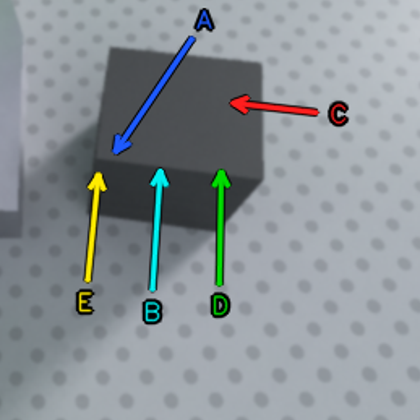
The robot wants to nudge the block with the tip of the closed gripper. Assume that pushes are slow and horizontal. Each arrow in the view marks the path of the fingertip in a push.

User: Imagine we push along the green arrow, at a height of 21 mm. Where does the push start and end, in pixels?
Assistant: From (219, 283) to (221, 172)

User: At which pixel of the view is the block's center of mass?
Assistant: (166, 144)

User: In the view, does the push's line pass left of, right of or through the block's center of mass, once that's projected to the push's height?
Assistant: Right of it

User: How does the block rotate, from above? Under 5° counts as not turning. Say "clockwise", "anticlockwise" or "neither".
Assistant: anticlockwise
